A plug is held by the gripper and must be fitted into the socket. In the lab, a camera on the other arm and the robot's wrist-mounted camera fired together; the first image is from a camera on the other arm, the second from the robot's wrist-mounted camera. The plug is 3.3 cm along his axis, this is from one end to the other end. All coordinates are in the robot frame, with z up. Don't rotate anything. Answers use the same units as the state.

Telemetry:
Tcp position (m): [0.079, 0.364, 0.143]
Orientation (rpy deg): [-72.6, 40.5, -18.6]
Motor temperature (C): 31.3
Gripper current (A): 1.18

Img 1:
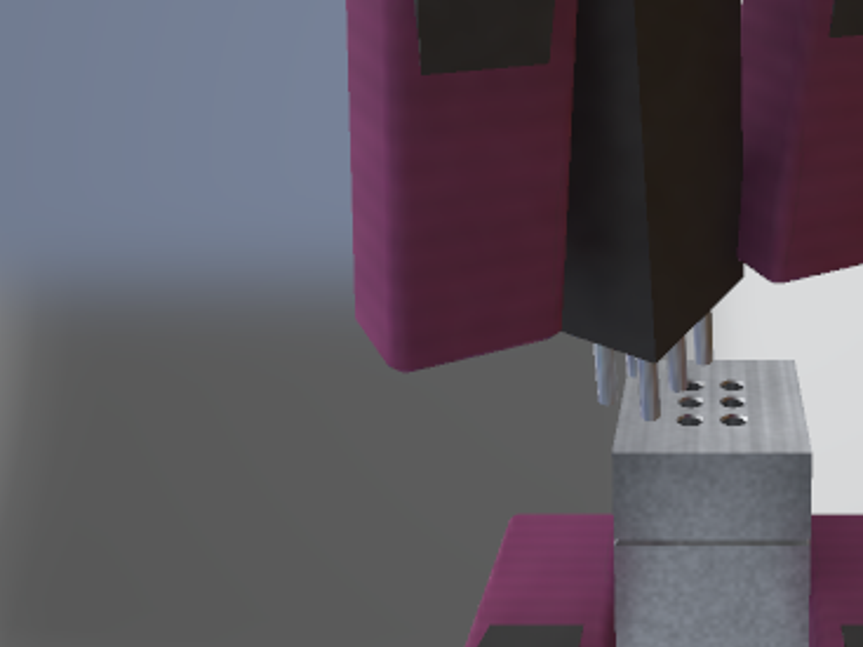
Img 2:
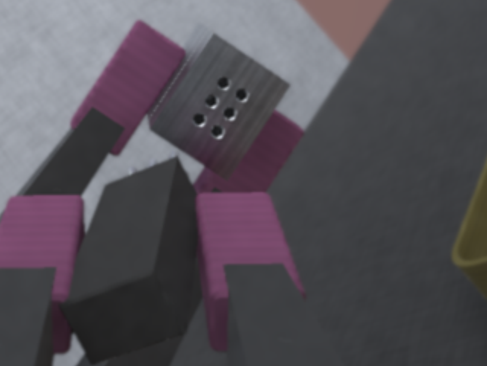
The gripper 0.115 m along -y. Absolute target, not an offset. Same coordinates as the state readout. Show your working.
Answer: Now at [0.079, 0.364, 0.143]
Move by [0.000, -0.115, 0.000]
x: 0.079 + 0.000 = 0.079
y: 0.364 - 0.115 = 0.249
z: 0.143 + 0.000 = 0.143
Answer: [0.079, 0.249, 0.143]
